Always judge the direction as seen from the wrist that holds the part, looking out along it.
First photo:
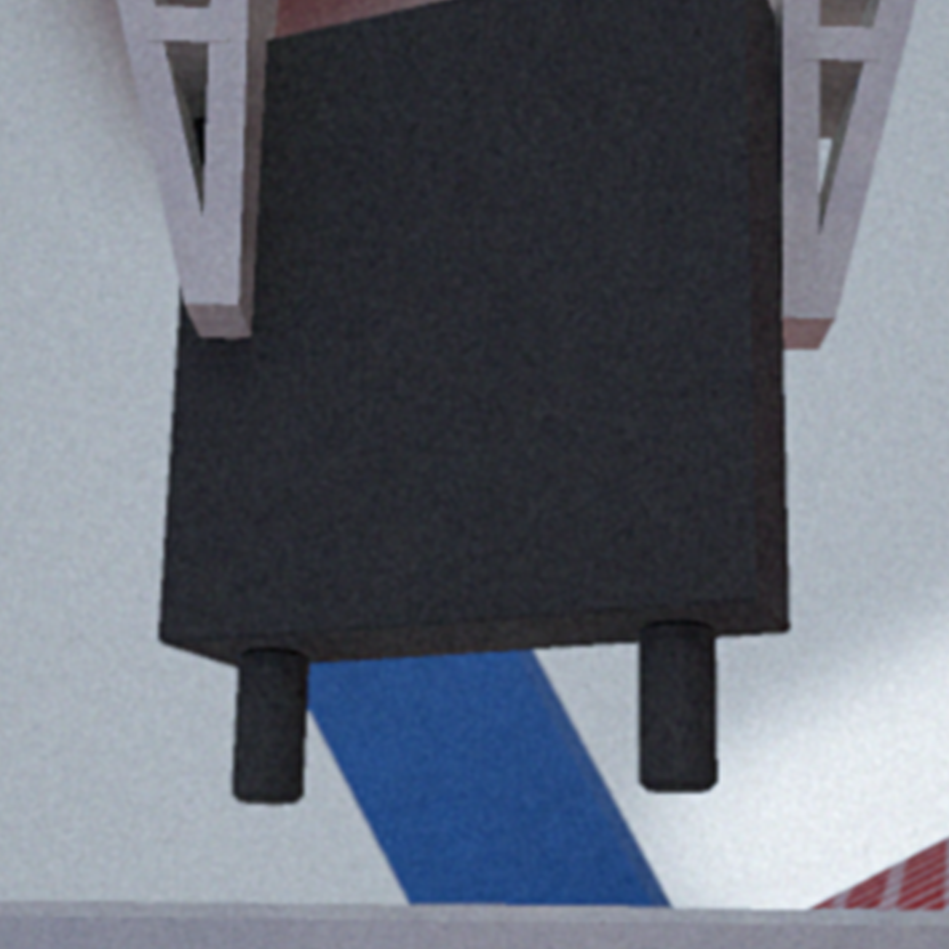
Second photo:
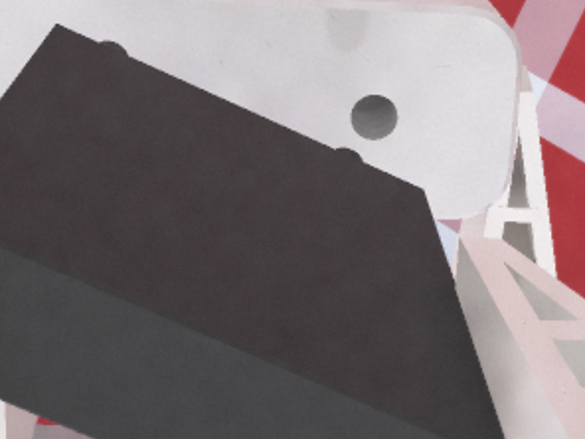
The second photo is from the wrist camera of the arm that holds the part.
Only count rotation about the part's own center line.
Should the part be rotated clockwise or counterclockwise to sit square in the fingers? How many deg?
23° counterclockwise

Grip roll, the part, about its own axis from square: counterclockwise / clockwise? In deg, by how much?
23° clockwise
